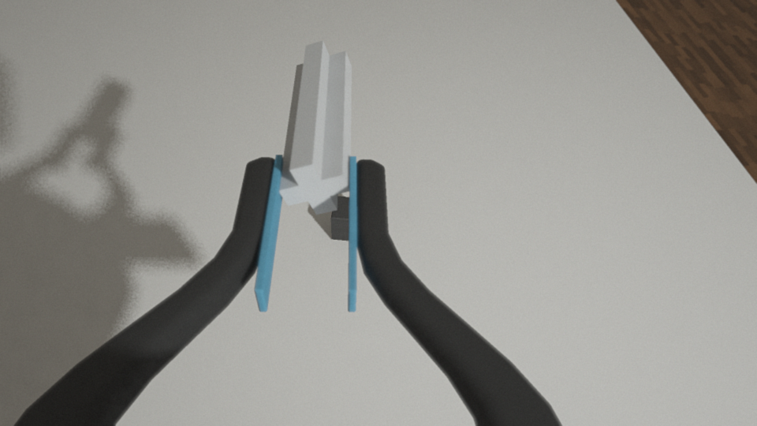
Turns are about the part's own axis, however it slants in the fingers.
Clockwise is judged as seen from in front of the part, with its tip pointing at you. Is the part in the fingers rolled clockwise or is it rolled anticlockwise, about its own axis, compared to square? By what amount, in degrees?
Clockwise, 20°
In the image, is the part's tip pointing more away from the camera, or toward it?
Away
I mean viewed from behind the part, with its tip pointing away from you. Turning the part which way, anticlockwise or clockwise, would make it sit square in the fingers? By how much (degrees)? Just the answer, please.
Clockwise, 20°
